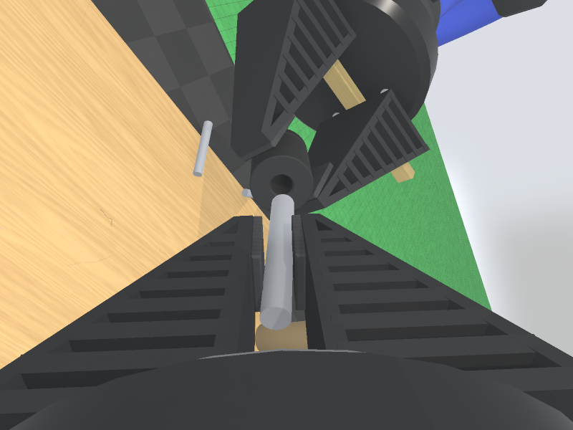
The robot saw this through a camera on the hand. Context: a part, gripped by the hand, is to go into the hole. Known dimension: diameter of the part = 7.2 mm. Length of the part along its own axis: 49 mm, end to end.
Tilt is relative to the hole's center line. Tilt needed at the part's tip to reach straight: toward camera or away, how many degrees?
Away, 2.5°

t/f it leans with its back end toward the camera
false

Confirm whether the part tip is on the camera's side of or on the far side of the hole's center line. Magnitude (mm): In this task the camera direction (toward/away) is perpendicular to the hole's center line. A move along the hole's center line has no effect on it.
0.1 mm to the far side

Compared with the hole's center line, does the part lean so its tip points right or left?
Right
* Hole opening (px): x=281, y=185
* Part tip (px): x=282, y=204
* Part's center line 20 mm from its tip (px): x=280, y=241
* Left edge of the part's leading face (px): x=271, y=204
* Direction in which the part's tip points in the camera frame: [0.02, -0.54, 0.84]
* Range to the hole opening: 15.2 cm
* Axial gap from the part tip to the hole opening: 13.1 mm
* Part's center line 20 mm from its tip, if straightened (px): x=284, y=238
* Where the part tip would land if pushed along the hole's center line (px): x=281, y=185
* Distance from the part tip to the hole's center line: 0.1 mm
